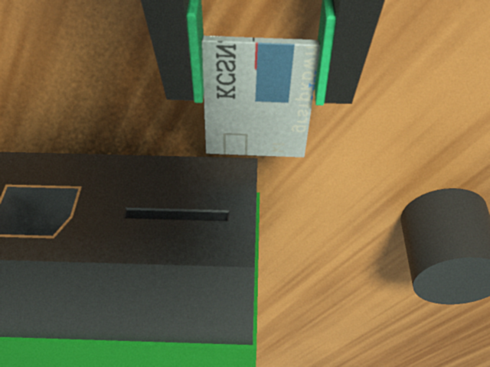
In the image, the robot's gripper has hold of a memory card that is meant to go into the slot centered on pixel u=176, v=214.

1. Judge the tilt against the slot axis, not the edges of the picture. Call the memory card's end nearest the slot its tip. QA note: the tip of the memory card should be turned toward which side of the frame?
Right

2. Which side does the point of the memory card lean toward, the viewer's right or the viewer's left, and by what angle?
The viewer's left, 2°

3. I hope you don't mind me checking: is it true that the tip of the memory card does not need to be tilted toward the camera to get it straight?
Yes

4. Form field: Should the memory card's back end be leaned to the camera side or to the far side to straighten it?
The back end should be leaned 2° to the camera side.

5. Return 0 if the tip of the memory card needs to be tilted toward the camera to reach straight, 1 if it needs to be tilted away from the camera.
1

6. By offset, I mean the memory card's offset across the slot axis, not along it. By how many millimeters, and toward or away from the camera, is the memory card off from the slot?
12.5 mm away from the camera.

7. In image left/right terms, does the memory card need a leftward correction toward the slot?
Yes

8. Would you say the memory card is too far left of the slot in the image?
No

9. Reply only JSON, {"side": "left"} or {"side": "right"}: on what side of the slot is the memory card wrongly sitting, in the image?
{"side": "right"}
